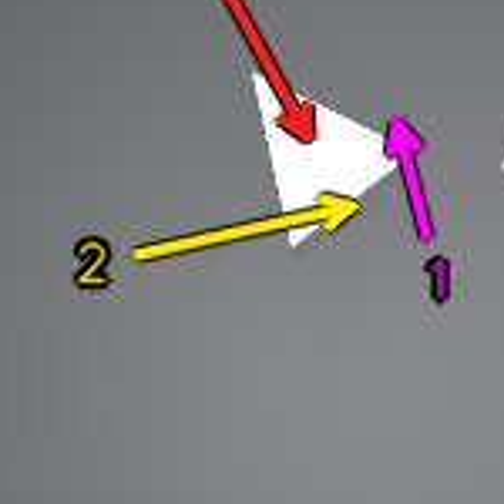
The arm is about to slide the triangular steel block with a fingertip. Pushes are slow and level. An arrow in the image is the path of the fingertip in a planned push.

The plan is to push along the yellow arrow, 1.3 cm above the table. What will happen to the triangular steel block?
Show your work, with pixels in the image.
The push goes from (138, 254) to (351, 206).
In the image, it goes mostly right.
The center of mass is at (321, 165).
The push's line passes below the center of mass.
Pushing right, below the center of mass, turns it counterclockwise.
Answer: It slides, and turns counterclockwise by about 55° (seen from above).
